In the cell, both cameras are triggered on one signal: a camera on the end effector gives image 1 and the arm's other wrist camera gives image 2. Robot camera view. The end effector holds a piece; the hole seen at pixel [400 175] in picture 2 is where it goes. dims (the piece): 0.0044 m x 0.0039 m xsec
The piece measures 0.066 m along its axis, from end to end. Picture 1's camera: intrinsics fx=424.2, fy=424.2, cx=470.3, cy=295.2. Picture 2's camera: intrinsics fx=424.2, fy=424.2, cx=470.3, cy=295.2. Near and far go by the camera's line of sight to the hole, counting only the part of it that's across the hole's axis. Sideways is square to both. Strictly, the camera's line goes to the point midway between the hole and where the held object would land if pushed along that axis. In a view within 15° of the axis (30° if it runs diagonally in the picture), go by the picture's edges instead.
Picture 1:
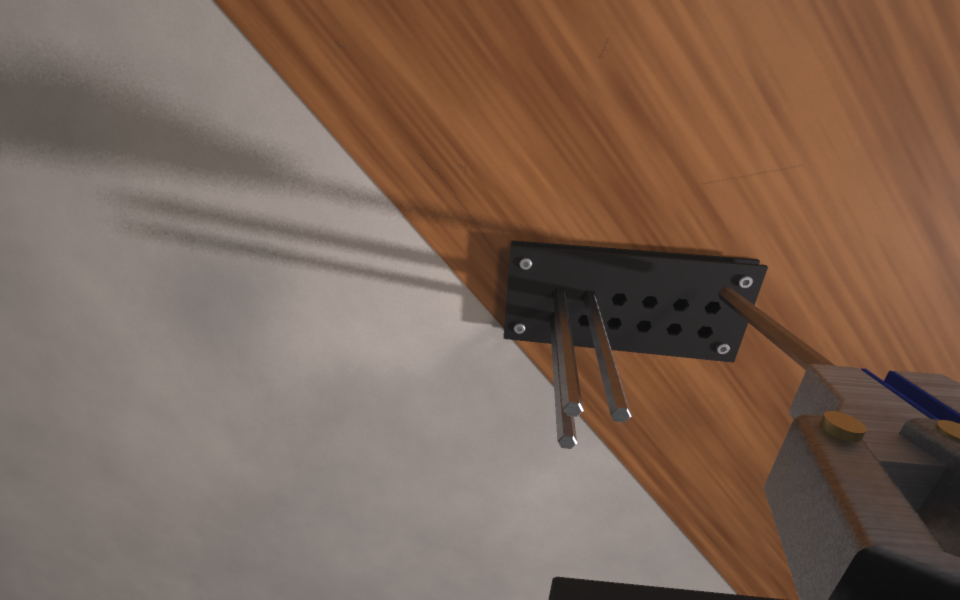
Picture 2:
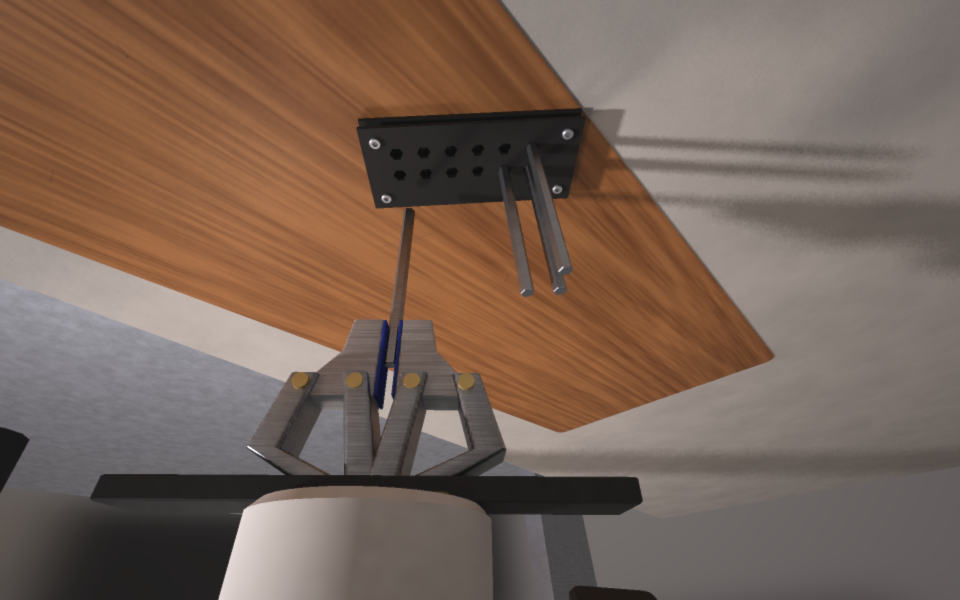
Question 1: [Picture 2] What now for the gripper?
Tilt the piece's rear end 3.9° right and 2.7° towards the camera, pivoting on its tip. Shift the piece 4.1 mm left and 9.2 mm towards the camera. Then push it straight in.
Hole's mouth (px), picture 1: (712, 307)
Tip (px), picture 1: (724, 292)
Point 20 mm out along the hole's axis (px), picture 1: (738, 338)
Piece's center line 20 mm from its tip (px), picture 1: (762, 322)
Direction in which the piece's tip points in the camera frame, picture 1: [0.06, -0.39, 0.92]
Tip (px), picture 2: (409, 211)
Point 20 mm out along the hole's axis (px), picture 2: (398, 210)
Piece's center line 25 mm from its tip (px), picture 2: (403, 260)
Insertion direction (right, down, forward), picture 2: [-0.07, -0.79, 0.60]
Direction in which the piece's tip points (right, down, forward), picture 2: [0.00, -0.82, 0.58]
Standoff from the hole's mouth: 9.8 mm
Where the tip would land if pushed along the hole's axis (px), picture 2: (409, 195)
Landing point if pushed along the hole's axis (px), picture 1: (712, 280)
